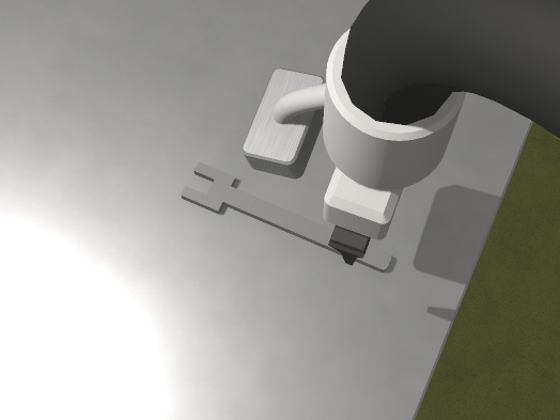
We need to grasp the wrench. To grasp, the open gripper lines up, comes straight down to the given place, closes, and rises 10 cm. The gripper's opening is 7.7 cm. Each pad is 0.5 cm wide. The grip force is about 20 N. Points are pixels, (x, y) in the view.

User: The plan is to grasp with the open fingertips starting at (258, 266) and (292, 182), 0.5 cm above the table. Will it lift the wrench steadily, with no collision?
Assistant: Yes
